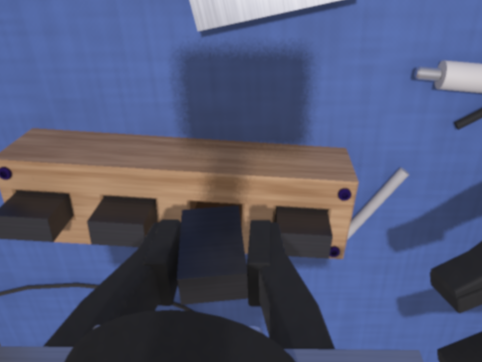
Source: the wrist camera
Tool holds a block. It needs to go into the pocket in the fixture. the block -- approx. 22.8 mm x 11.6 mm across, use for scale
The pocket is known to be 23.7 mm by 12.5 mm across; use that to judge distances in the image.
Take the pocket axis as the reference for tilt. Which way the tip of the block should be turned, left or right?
It should be turned to the right.
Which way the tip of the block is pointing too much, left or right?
It points too much to the left.
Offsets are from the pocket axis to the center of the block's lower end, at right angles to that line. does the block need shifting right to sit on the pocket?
yes
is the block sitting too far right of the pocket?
no
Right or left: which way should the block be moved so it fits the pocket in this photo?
right
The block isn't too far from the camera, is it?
No, it isn't.
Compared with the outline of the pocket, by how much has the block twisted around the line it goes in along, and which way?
Anticlockwise, 4°.
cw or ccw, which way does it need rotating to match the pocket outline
cw
